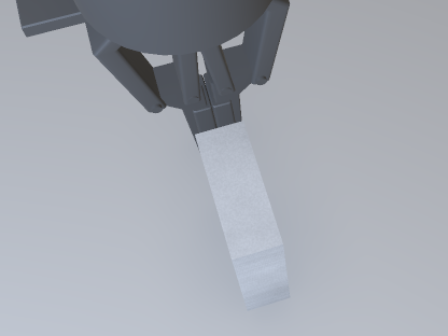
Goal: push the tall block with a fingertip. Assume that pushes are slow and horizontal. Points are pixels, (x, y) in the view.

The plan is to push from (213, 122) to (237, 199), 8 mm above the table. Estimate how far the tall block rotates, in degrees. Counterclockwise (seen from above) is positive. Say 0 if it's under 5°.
0

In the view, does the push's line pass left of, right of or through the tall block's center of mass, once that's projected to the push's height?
Through it
